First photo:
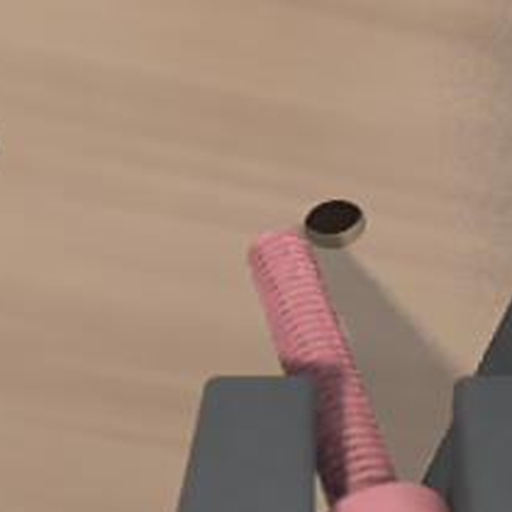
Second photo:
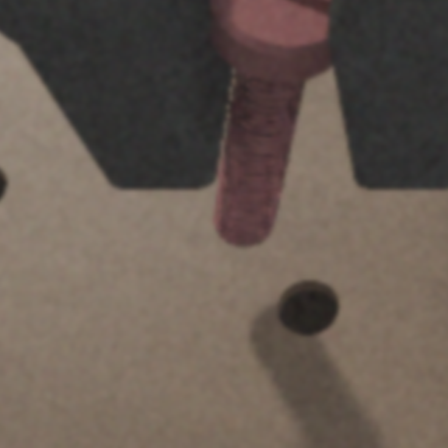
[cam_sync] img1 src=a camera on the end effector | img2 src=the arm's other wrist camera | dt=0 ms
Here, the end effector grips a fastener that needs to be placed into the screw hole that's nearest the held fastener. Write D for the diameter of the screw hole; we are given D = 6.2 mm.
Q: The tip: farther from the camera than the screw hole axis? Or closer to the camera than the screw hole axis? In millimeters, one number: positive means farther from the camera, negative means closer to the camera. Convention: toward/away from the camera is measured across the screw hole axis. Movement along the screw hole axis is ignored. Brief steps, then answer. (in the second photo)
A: The second photo: tip at (243, 222), screw hole at (308, 307)
The first photo: tip at (276, 250), screw hole at (334, 224)
Let g be the gap along the axis, d the offset away from the second photo's camera, and s the offset to the right in the second photo
s ≈ -5.4 mm
In the second photo it looks 8.7 mm out along the axis: 0.44 g + 0.9 d + 0.04 s = 8.7
In the first photo it looks 1.4 mm out along the axis: 0.65 g - 0.76 d - 0.04 s = 1.4
Solving: g = 8.5 mm, d = 5.7 mm
Answer: 5.7
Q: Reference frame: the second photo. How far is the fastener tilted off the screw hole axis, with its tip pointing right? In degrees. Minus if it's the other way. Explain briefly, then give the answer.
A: Tip at (243, 222)
30 mm back along its center line: (276, 44)
If it were straight, that would be at (218, 36)
The difference has a component of 56.5 px right
At about 12.76 px/mm, that's 56.5 / 12.76 = 4.4 mm
Its tail end leans asin(4.4 / 30) = 8° that way, so its tip points left
Answer: -8
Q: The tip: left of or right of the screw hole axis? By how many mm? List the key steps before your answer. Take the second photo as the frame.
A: Tip at (243, 222), screw hole at (308, 307)
Gap along the axis ≈ 8.5 mm
Pushed straight in, it lands at (249, 263)
Its miss has a component of 54.4 px left
Scale that way ≈ 10.08 px/mm
Offset = 54.4 / 10.08 = 5.4 mm
Answer: left, 5.4 mm
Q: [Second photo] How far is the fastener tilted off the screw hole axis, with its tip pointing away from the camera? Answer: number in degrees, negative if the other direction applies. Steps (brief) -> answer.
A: If it were straight, the fastener would be seen about 30° from end-on
It's seen about 29° from end-on
Its tail end leans 30 - 29 = 1° closer to the camera, so its tip points farther from the camera
Answer: 1
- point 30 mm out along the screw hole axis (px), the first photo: (376, 462)
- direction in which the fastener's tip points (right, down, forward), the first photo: [-0.25, -0.46, 0.85]
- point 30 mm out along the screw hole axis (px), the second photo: (297, 146)
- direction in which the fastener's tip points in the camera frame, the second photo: [-0.25, 0.57, 0.78]
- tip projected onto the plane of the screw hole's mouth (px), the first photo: (269, 192)
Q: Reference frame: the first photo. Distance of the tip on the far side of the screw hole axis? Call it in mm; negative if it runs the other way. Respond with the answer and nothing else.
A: -5.3
